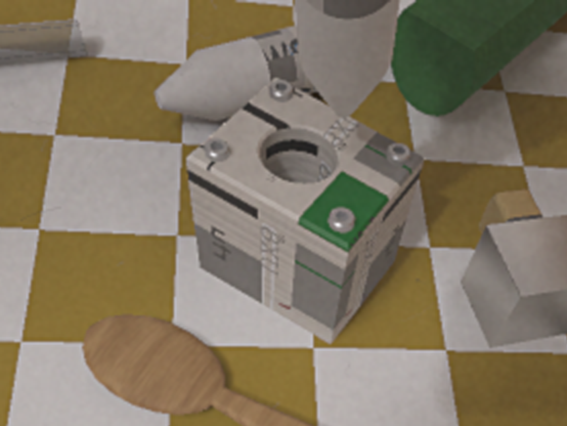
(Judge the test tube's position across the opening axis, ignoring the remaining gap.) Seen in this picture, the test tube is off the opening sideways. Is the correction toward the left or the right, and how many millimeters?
Toward the left, 9.5 mm
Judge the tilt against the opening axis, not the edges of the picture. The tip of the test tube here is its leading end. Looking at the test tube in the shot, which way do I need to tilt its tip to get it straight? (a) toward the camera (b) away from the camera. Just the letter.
a
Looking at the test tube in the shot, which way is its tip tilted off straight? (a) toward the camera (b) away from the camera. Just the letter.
b
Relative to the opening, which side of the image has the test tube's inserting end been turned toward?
Right
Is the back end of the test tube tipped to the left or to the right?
left
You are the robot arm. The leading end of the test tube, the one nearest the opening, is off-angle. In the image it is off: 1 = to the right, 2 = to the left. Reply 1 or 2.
1
